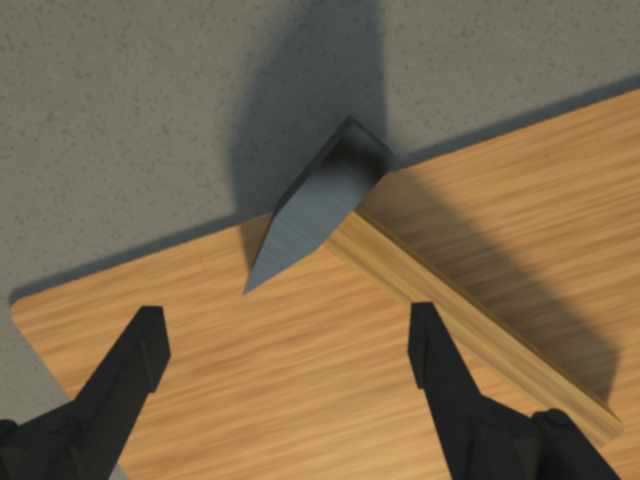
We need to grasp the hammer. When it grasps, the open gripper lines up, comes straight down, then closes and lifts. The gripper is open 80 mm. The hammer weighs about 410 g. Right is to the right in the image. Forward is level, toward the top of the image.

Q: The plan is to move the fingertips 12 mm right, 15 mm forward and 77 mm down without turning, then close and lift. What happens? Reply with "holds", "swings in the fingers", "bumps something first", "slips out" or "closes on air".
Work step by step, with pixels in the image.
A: Open fingertips: (235, 208) and (406, 206)
Their height above the table: 13 mm
Way in: clear.
The fingers overlap it by 12 mm from their tips.
Width at the pads: 50 mm
Once gripped, the pads press on it about 30° from head-on.
Weight: about 410 g
Center of mass: (341, 220), 12 mm horizontally from the middle of where it's gripped
The pads can hold that.
Answer: holds
